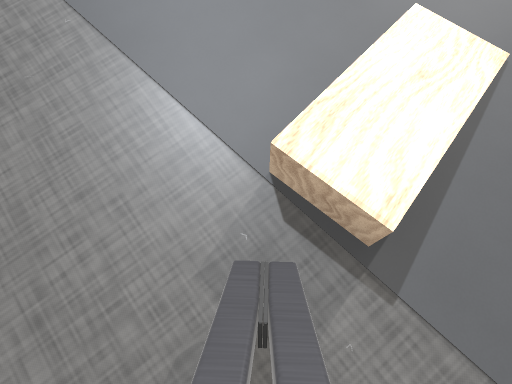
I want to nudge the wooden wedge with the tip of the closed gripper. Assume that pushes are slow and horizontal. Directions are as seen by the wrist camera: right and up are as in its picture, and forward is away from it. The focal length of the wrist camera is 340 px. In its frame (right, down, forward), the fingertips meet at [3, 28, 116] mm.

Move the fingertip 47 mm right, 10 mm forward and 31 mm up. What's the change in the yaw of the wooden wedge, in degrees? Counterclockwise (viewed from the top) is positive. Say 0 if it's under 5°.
18

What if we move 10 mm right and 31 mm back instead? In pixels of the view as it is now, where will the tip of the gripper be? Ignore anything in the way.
[306, 302]

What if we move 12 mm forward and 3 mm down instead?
[263, 273]

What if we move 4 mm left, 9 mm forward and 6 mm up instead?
[253, 251]

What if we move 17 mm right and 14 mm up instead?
[314, 231]
